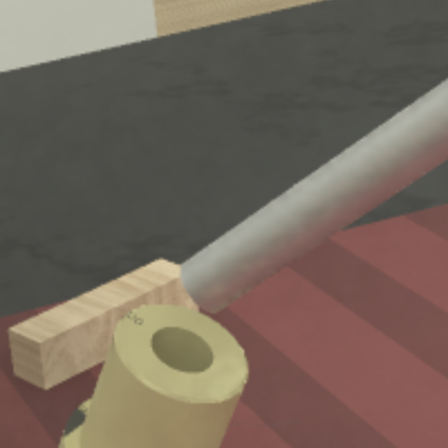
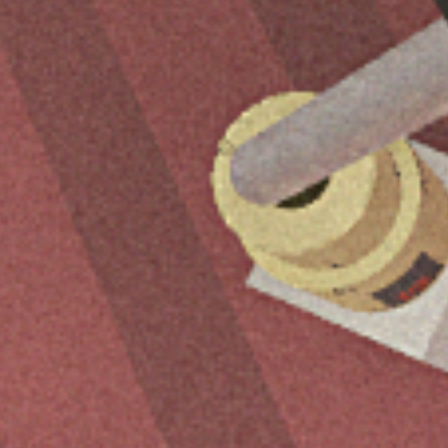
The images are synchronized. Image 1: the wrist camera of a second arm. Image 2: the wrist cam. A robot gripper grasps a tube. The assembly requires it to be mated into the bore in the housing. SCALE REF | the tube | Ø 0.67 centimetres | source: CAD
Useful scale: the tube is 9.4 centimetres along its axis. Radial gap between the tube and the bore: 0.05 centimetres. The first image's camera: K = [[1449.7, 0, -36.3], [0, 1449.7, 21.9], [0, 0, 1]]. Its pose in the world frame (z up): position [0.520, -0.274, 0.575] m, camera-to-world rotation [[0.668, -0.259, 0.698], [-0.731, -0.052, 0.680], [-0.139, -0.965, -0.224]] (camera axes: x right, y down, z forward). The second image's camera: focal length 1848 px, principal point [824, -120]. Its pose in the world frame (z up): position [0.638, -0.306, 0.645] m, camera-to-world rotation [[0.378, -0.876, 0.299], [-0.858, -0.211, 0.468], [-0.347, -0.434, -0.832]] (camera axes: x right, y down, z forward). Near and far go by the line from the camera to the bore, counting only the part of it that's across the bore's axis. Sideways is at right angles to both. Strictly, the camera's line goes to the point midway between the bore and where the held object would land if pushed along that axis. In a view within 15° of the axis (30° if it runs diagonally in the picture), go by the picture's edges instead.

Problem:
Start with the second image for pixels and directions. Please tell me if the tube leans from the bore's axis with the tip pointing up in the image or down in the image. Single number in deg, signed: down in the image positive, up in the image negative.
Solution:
3

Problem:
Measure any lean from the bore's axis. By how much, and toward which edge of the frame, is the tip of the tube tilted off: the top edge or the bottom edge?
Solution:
3° toward the bottom edge

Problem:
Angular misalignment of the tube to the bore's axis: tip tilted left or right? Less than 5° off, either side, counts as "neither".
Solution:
left

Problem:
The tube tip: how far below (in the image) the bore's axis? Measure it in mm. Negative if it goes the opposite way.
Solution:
1.5

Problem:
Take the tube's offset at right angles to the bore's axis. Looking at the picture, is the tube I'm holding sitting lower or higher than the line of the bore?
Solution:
lower

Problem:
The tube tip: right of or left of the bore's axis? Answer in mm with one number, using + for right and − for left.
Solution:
-0.5

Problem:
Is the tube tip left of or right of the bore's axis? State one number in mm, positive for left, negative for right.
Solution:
0.5

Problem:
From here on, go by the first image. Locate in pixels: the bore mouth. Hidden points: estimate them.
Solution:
[182, 349]

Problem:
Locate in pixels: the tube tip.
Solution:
[200, 287]

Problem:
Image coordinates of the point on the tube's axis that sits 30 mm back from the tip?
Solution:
[409, 145]

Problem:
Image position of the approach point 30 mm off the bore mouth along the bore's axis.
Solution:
[257, 148]

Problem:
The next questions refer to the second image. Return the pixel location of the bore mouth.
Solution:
[294, 171]

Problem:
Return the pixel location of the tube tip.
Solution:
[263, 170]

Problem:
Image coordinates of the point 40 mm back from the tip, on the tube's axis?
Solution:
[425, 78]

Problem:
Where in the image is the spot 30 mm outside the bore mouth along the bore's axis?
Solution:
[222, 119]

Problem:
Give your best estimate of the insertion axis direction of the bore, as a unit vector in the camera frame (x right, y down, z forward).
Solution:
[-0.07, 0.30, 0.95]

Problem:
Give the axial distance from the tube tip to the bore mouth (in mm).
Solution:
10.8 mm

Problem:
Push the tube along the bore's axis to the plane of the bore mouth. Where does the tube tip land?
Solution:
[287, 186]

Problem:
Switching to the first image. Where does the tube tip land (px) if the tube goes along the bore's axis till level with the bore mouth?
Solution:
[175, 355]
